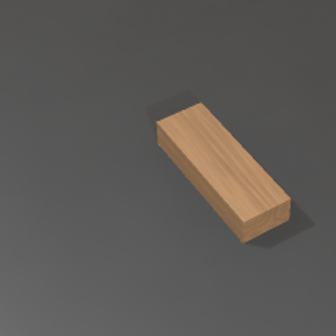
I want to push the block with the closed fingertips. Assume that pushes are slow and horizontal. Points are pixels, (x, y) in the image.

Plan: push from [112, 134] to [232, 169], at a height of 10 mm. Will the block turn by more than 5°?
Yes
